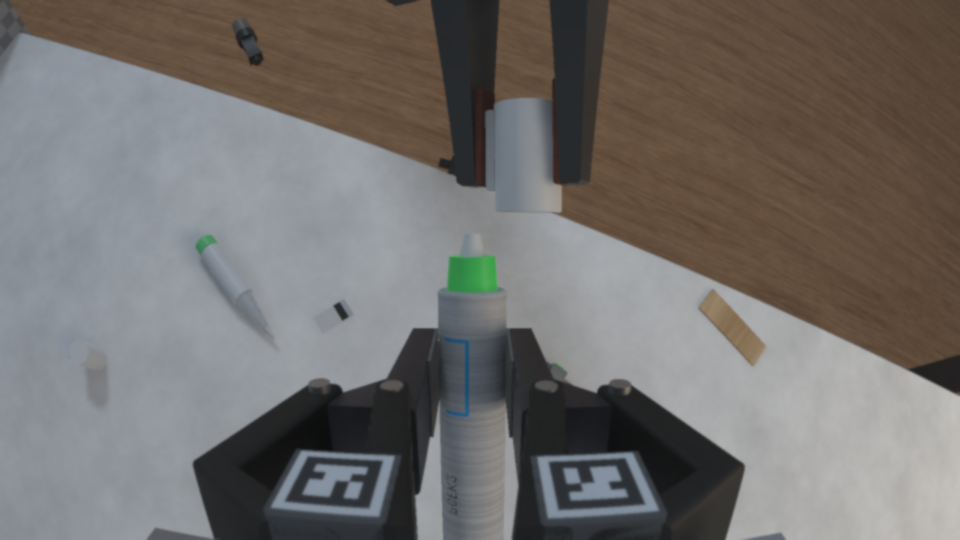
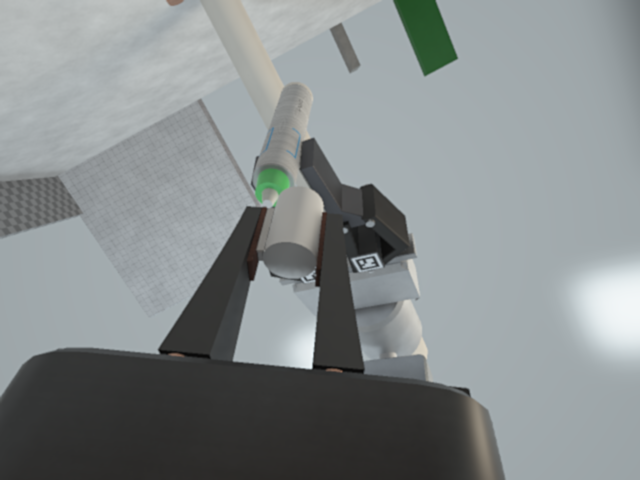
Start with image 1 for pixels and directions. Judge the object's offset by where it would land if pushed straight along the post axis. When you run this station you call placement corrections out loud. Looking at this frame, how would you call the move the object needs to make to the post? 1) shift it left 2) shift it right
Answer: 1

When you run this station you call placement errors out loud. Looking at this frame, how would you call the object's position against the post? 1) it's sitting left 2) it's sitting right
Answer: 2
